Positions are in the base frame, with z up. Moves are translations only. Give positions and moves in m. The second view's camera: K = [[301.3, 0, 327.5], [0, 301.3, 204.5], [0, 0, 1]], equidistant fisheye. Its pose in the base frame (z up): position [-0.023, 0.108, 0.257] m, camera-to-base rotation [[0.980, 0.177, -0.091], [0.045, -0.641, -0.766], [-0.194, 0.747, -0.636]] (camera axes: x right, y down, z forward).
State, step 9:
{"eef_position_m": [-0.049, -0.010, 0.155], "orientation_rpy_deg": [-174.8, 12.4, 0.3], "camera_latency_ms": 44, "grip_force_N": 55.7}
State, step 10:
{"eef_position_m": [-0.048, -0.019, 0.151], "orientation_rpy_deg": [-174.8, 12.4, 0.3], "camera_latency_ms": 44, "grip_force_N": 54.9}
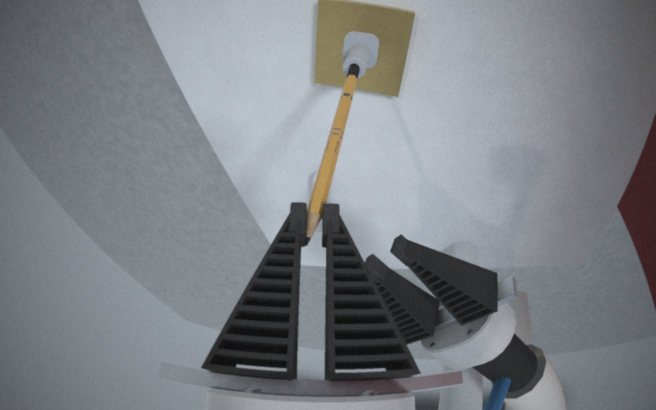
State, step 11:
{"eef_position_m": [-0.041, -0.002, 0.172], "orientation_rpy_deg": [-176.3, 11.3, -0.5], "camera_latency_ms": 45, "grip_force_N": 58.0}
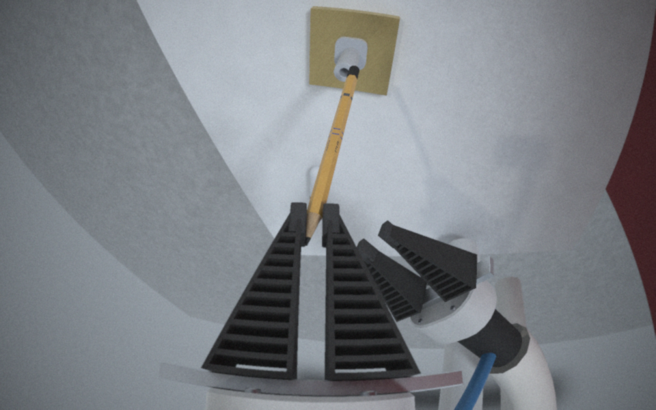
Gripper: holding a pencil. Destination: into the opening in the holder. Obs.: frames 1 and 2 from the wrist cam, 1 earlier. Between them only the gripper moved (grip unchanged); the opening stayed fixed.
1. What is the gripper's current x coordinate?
-0.041

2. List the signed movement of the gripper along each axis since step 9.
[0.008, 0.008, 0.017]

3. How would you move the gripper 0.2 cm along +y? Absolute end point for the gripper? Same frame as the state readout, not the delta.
[-0.041, 0.000, 0.172]
